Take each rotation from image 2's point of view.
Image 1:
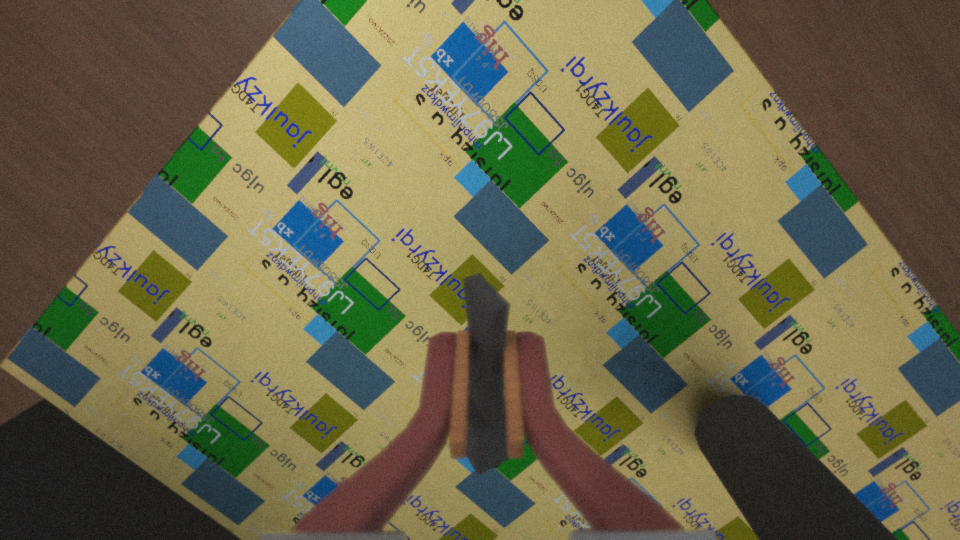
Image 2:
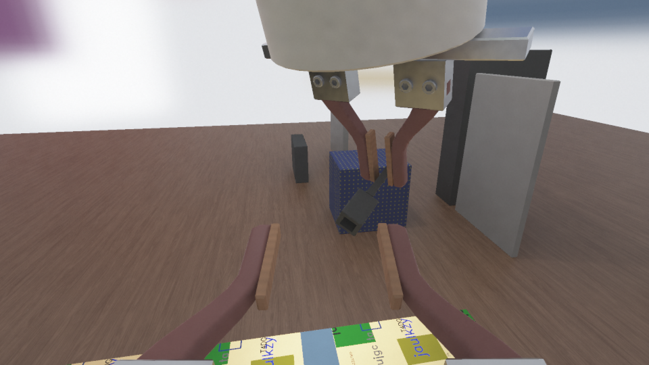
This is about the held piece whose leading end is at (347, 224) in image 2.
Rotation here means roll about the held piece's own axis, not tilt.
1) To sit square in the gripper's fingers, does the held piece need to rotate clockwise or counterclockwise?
Counterclockwise
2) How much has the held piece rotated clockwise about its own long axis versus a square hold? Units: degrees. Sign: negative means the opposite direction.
29.6
